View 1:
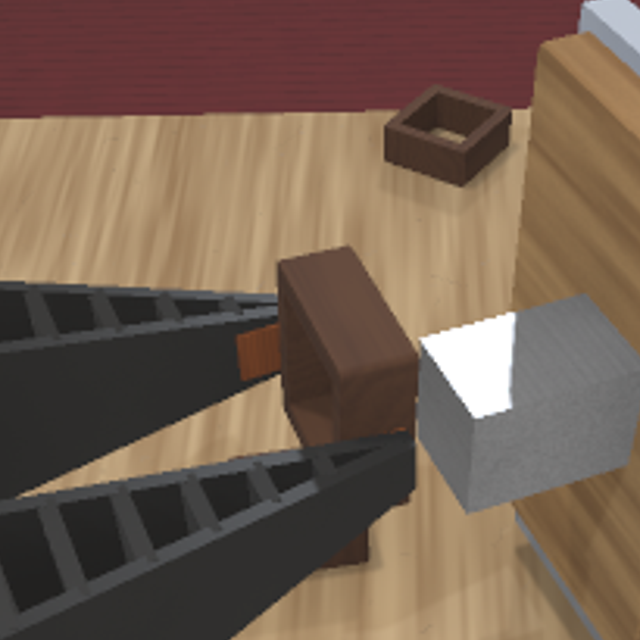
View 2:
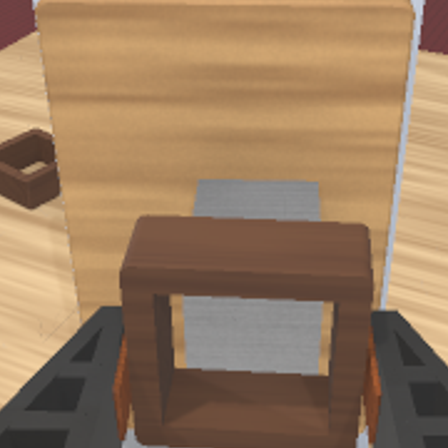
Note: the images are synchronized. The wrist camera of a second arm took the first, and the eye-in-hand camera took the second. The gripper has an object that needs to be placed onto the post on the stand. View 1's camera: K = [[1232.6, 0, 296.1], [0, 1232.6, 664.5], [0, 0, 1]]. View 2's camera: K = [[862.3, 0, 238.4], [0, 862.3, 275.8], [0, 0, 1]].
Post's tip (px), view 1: [443, 427]
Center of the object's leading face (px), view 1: [380, 376]
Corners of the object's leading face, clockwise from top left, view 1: [349, 240], [420, 356], [411, 507], [347, 392]
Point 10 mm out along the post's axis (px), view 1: [390, 443]
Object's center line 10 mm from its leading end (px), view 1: [322, 390]
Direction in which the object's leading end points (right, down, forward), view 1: [0.95, -0.26, 0.17]
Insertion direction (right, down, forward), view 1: [0.94, -0.30, 0.17]
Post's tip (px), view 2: [252, 338]
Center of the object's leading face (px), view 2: [251, 310]
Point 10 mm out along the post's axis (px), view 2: [250, 380]
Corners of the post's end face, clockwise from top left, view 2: [181, 282], [324, 285], [316, 389], [187, 385]
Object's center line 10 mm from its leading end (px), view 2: [246, 357]
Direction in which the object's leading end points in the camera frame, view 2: [0.08, -0.58, 0.81]
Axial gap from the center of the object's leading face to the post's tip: 12.0 mm
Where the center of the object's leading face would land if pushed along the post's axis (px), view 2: [254, 261]
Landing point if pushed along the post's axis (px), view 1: [448, 356]
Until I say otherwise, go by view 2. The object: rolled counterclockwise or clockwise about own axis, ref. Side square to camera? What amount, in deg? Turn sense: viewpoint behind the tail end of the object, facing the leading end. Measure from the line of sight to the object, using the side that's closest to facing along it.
5° counterclockwise
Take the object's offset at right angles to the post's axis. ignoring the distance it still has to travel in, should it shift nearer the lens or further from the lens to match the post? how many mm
further from the lens, 15.5 mm
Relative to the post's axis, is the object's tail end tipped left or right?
Left
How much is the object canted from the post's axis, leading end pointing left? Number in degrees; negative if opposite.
-2
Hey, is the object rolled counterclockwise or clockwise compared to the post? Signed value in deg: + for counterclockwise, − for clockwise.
0
